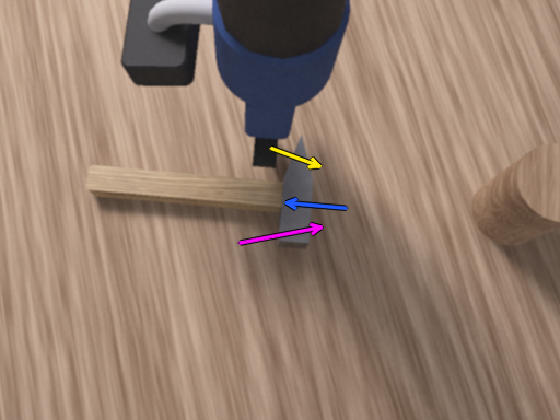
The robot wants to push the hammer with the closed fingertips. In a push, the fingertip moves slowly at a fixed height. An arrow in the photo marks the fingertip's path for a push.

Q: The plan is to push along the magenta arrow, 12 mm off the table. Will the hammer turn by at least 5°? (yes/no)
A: yes
